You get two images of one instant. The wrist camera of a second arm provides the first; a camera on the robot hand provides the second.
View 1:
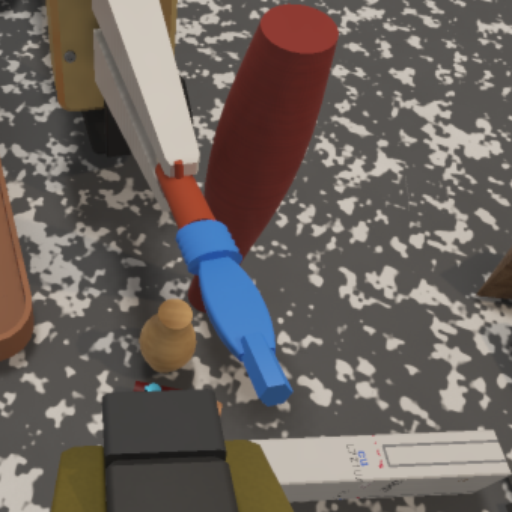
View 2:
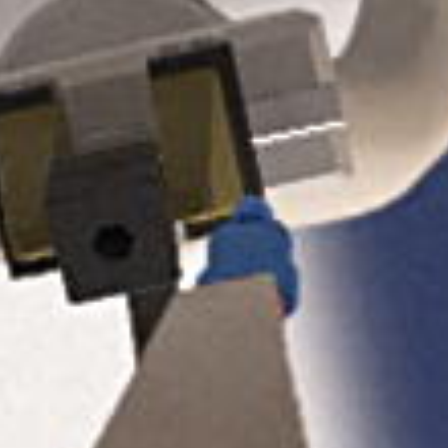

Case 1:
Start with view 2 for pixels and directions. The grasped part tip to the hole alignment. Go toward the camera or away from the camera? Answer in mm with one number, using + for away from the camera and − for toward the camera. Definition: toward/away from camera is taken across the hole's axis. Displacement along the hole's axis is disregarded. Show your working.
View 2: tip at (253, 213), hole at (113, 243)
View 1: tip at (276, 395), hole at (156, 419)
Let g be the gap along the axis, d the offset away from view 2's camera, and s the offset to the right in view 2
s ≈ 20.8 mm
In view 2 it looks -3.8 mm out along the axis: 0.32 g + 0.93 d - 0.15 s = -3.8
In view 1 it looks 2.1 mm out along the axis: 0.85 g + 0.52 d - 0.02 s = 2.1
Solving: g = 4.3 mm, d = -2.2 mm
=> 2.2
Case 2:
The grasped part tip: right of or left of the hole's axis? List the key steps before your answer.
Tip at (253, 213), hole at (113, 243)
Gap along the axis ≈ 4.4 mm
Pushed straight in, it lands at (250, 204)
Its miss has a component of 141.7 px right
Scale that way ≈ 6.81 px/mm
Offset = 141.7 / 6.81 = 20.8 mm
=> Right
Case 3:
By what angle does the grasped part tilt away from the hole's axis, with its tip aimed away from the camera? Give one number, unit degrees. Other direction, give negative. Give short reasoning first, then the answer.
If it were straight, the grasped part would be seen about 19° from end-on
It's seen about 12° from end-on
Its rear end leans 19 - 12 = 7° toward the camera, so its tip points away from the camera
=> 7
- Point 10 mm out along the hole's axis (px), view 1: (150, 369)
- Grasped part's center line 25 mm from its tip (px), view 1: (232, 300)
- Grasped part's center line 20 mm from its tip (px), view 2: (250, 245)
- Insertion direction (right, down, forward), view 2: [-0.10, -0.30, 0.95]
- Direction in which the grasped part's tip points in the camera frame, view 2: [0.03, -0.20, 0.98]
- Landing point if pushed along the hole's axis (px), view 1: (282, 417)
